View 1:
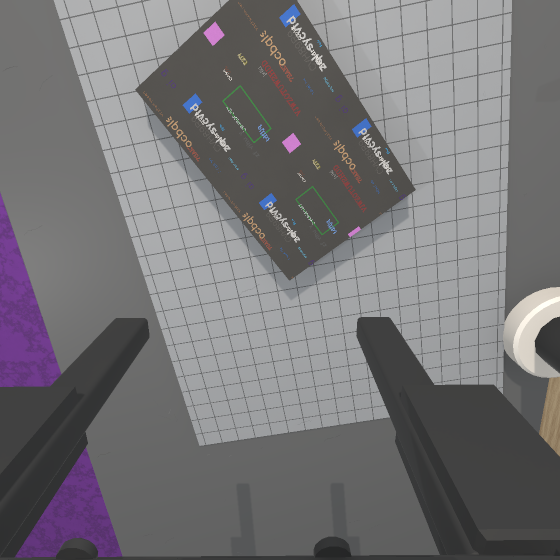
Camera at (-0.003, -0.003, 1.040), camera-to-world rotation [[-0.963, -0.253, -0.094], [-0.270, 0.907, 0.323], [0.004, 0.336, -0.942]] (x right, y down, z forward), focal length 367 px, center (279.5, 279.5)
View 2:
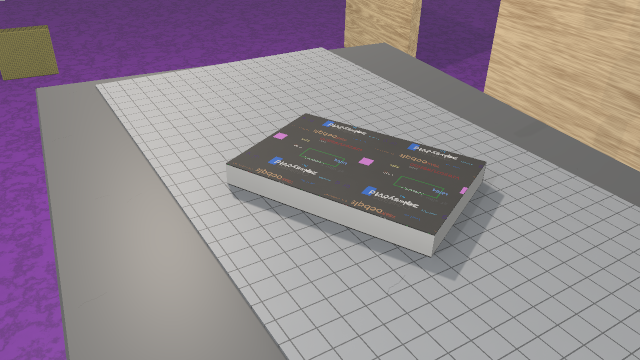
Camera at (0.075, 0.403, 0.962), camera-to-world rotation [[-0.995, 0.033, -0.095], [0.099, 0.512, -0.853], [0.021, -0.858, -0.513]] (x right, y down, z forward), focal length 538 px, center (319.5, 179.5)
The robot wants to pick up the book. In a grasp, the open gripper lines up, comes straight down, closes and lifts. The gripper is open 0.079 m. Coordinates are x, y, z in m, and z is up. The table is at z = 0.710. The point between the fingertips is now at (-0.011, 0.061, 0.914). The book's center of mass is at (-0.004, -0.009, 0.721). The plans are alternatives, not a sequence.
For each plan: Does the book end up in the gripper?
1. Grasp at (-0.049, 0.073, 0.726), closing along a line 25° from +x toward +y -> No.
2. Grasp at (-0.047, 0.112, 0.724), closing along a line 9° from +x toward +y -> No.
